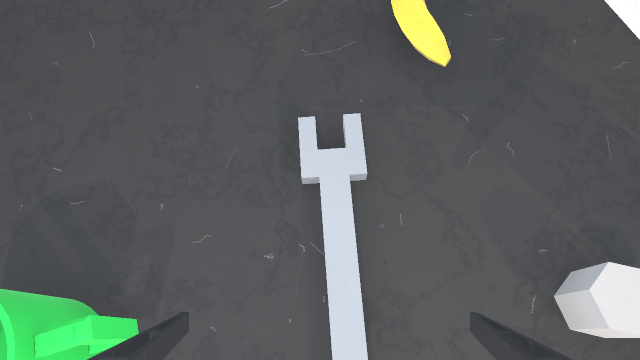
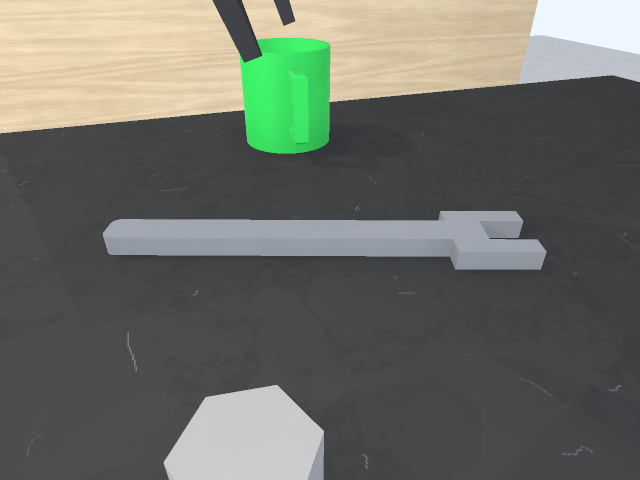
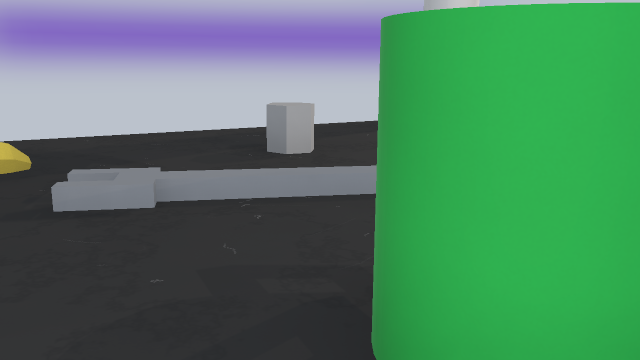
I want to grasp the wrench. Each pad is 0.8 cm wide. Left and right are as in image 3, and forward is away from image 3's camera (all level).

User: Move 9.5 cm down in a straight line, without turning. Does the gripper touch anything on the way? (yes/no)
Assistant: no
